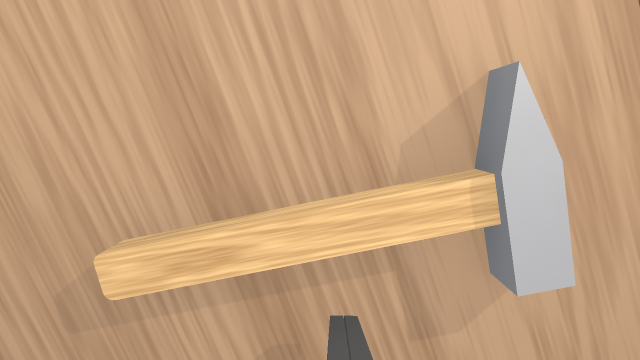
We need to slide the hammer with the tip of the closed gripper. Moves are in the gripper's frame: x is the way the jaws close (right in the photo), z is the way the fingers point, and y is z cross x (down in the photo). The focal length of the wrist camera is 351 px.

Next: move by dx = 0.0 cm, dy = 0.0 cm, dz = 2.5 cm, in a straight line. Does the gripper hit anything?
Yes

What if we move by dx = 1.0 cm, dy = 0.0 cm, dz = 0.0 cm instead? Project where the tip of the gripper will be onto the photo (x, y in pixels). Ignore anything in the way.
[366, 331]
